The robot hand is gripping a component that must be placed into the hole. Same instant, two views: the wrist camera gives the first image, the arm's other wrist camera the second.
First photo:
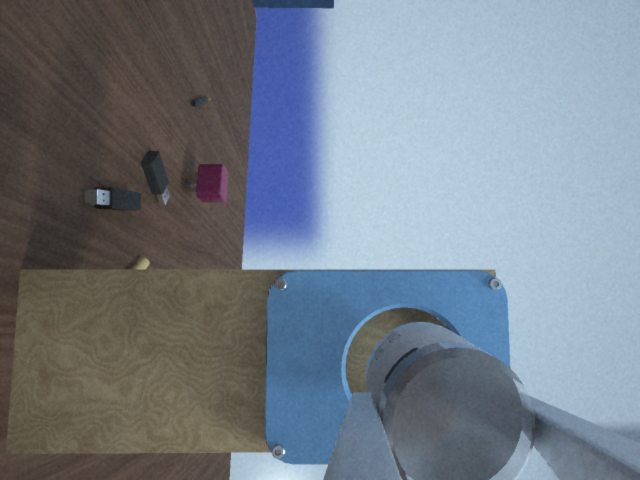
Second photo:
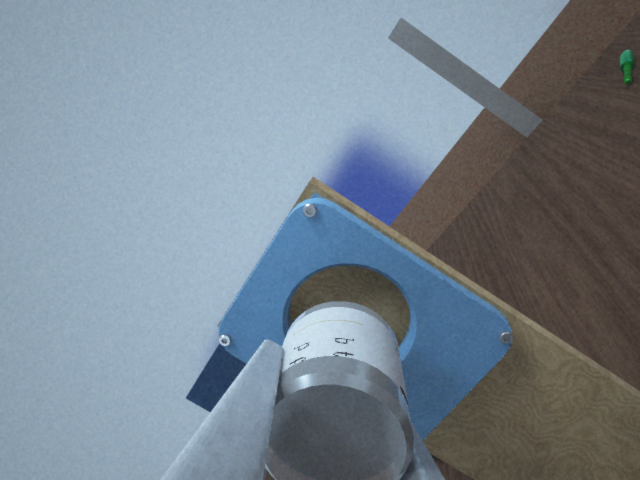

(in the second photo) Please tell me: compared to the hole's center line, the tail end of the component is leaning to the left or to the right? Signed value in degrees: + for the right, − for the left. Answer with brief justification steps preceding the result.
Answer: Leading end at [340, 351]
30 mm back along its center line: [335, 410]
If it were straight, that would be at [334, 414]
The difference has a component of 0.7 px to the right
At about 3.62 px/mm, that's 0.7 / 3.62 = 0.2 mm
Its tail end leans asin(0.2 / 30) = 0° that way
So: 0

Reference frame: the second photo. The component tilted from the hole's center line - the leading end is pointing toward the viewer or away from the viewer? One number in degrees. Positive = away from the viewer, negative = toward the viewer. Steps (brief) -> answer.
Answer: Leading end at [340, 351]
30 mm back along its center line: [335, 410]
If it were straight, that would be at [334, 414]
The difference has a component of 3.8 px toward the viewer
At about 2.95 px/mm, that's 3.8 / 2.95 = 1.3 mm
Its tail end leans asin(1.3 / 30) = 2° that way, so its leading end points away from the viewer
So: 2
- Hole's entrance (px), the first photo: [406, 369]
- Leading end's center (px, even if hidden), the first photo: [419, 376]
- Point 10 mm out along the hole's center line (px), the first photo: [411, 375]
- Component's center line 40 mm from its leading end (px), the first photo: [458, 424]
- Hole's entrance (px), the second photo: [348, 325]
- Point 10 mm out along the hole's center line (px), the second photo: [347, 340]
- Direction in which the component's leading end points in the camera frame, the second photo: [0.07, -0.26, 0.96]
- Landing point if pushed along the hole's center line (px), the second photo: [343, 326]
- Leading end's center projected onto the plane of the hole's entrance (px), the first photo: [409, 365]
